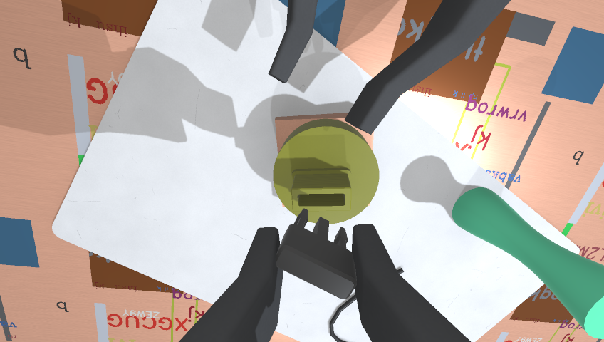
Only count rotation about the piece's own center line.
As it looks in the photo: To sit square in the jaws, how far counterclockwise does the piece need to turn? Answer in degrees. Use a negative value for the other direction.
28
